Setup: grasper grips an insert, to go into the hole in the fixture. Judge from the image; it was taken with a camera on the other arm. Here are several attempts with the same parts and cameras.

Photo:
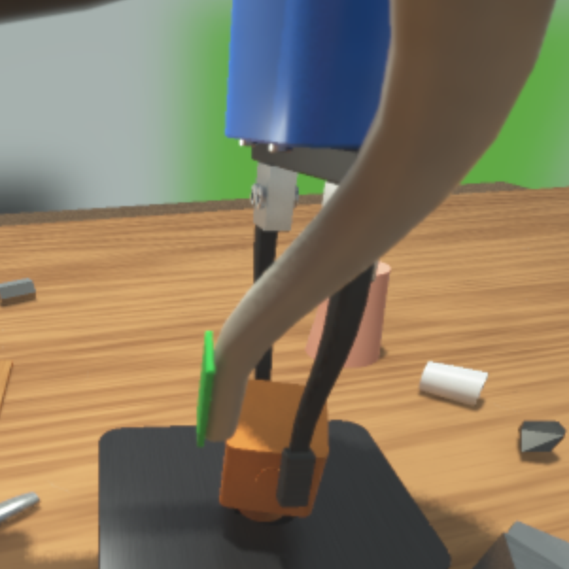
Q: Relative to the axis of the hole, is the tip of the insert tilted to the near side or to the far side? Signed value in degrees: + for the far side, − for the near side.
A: 6

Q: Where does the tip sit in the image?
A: (261, 504)

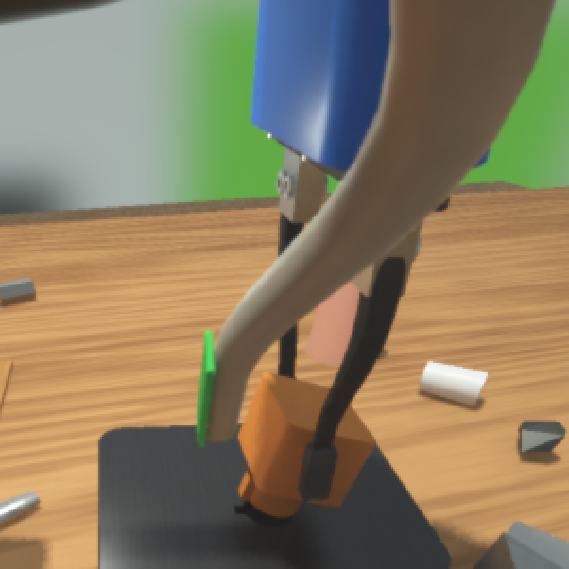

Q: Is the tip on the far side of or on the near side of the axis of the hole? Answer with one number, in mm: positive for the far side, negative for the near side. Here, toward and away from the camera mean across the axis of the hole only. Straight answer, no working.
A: 0

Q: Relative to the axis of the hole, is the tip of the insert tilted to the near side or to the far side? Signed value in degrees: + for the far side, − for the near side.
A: -6

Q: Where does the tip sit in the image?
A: (271, 501)

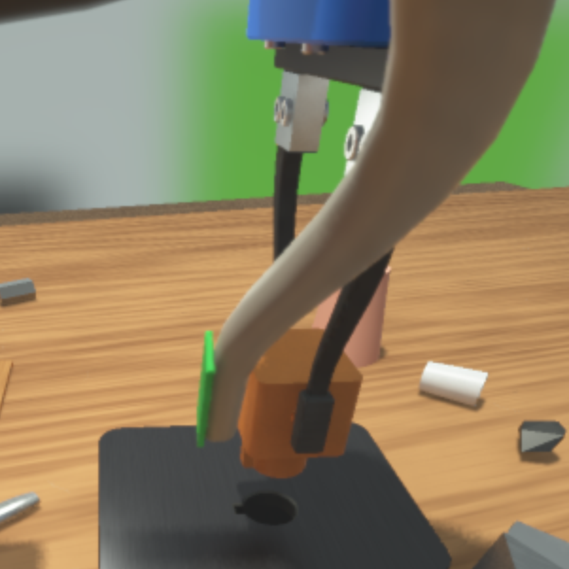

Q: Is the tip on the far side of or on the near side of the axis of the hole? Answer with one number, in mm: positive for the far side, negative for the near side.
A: 0

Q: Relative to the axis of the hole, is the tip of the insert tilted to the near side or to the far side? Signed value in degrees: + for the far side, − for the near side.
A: 0

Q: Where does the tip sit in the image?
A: (277, 462)

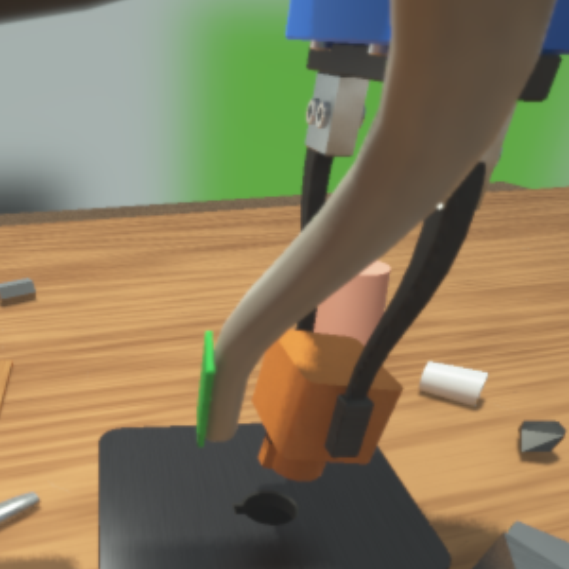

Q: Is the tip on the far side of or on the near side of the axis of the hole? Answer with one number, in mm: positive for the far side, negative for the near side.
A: 0

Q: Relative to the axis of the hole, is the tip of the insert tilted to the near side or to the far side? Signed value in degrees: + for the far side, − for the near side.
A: -3

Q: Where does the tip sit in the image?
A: (294, 466)

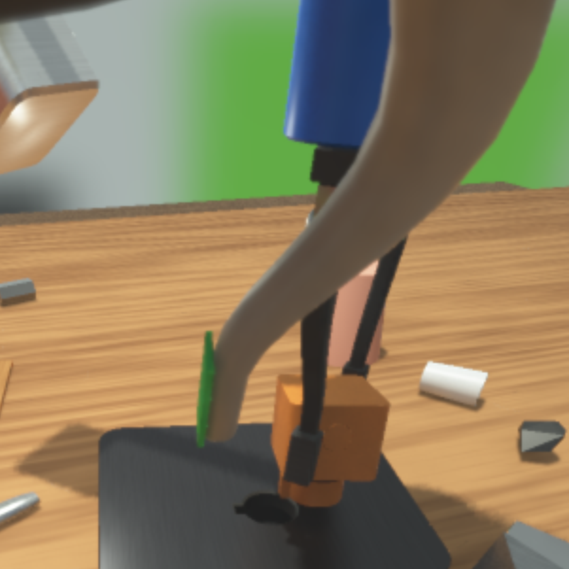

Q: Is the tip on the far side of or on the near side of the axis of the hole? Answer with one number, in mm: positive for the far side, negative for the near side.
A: 5

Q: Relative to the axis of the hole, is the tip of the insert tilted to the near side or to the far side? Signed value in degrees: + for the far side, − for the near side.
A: -11

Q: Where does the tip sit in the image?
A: (313, 496)

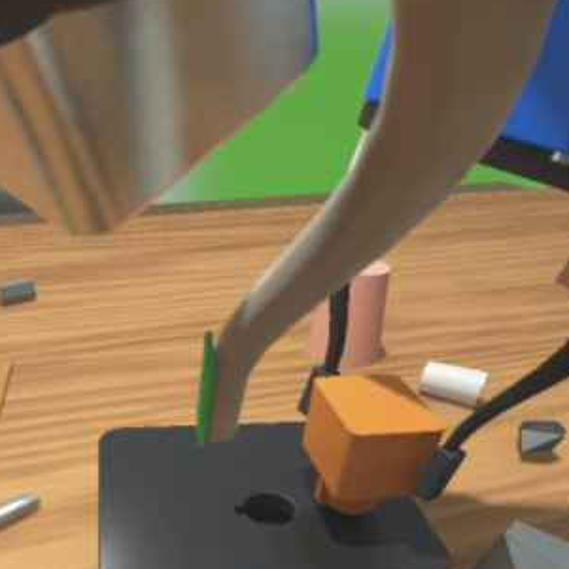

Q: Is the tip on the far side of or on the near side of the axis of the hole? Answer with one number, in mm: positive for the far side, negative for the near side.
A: 10

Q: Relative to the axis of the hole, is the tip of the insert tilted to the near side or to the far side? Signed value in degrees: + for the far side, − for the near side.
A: 0

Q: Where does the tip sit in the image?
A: (349, 498)

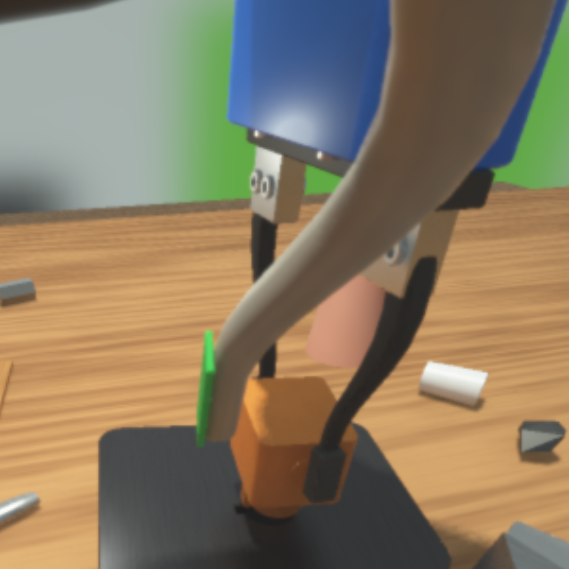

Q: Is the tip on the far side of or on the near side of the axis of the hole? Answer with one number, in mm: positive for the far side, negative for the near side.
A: 1

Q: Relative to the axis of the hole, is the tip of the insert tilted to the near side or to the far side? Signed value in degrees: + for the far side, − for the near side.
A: 4

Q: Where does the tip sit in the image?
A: (275, 501)

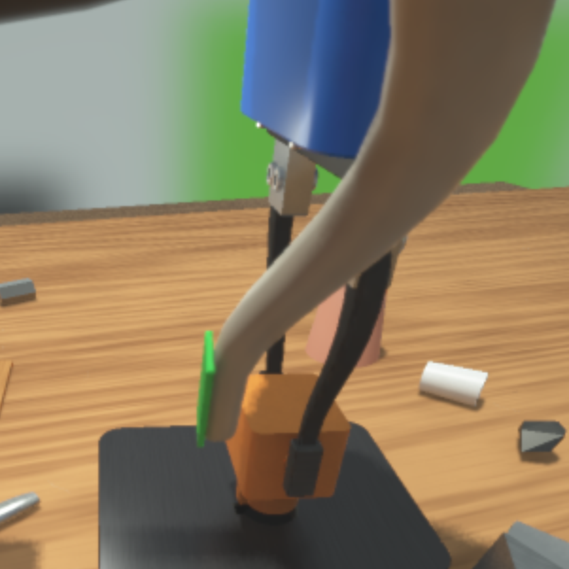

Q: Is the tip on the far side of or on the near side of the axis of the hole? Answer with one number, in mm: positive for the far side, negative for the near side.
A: 0

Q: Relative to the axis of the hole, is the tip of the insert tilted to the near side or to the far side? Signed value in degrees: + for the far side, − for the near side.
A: 0

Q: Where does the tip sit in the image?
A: (271, 498)
